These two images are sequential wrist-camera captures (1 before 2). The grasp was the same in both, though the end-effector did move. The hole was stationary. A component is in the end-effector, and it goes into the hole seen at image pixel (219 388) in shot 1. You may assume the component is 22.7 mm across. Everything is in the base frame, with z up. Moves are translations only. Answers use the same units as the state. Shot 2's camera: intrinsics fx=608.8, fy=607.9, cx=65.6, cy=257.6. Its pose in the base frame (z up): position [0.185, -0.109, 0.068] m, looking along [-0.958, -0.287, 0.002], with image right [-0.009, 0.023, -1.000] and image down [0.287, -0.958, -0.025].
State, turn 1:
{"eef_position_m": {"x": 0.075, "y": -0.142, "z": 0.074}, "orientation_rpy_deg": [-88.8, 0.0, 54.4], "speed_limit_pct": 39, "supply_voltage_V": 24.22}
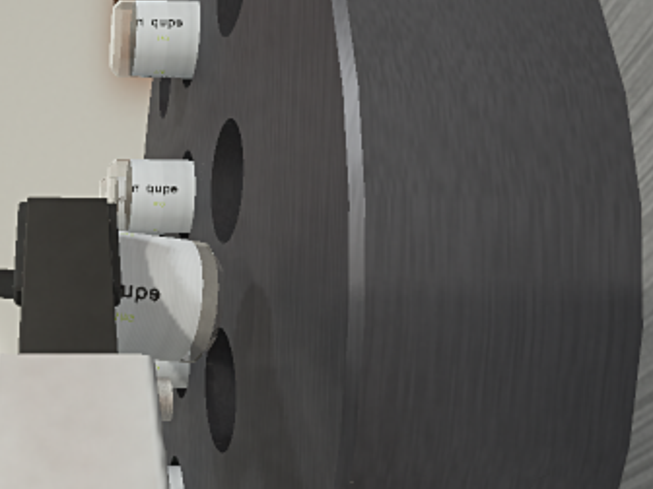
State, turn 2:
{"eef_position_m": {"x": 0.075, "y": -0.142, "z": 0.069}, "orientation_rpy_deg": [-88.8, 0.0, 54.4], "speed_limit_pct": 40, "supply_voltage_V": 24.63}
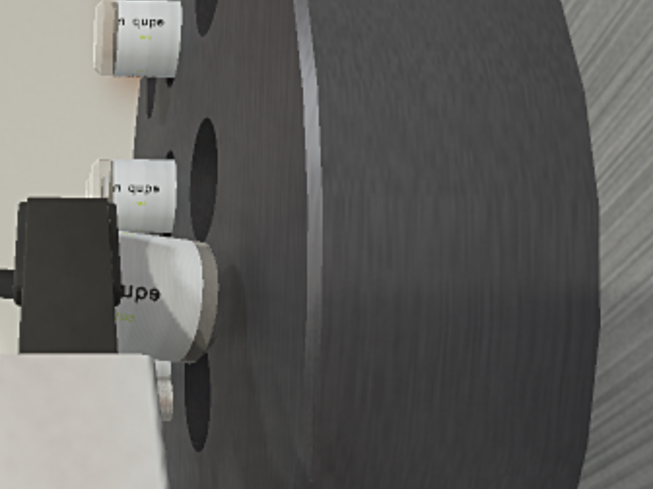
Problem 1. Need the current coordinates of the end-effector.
{"x": 0.075, "y": -0.142, "z": 0.069}

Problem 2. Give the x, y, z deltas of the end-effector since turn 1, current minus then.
{"x": 0.000, "y": 0.000, "z": -0.005}

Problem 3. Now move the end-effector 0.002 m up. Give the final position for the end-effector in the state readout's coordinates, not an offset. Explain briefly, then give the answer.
Now at {"x": 0.075, "y": -0.142, "z": 0.069}
Move by {"x": 0.000, "y": 0.000, "z": 0.002}
x: 0.075 + 0.000 = 0.075
y: -0.142 + 0.000 = -0.142
z: 0.069 + 0.002 = 0.071
=> {"x": 0.075, "y": -0.142, "z": 0.071}
